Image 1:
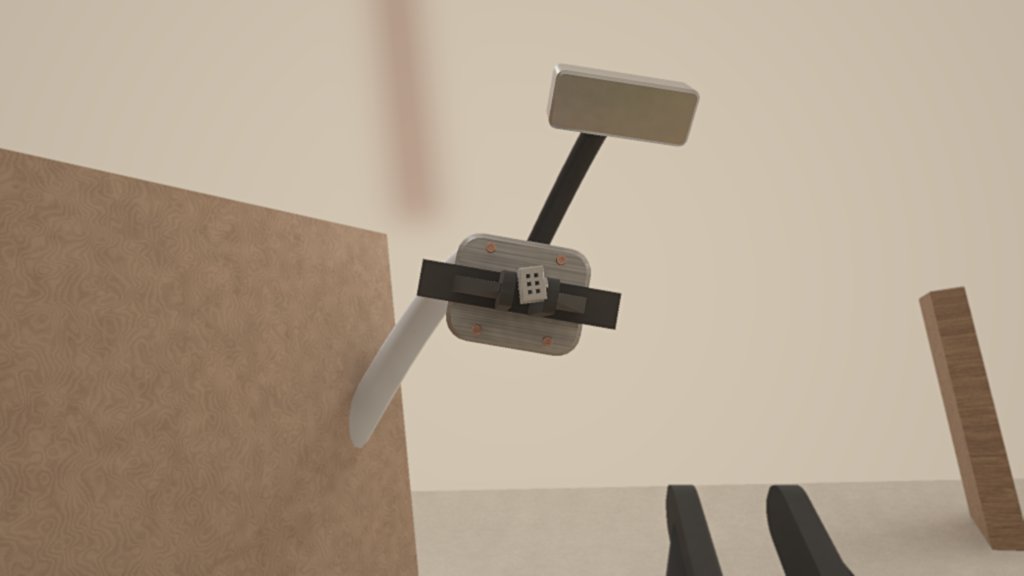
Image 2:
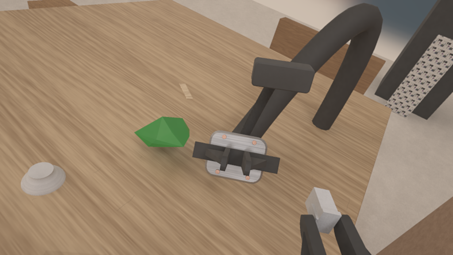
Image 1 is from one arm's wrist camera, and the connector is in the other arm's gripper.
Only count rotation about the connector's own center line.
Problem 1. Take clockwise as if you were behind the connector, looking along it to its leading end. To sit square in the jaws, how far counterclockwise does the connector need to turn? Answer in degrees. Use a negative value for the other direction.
17
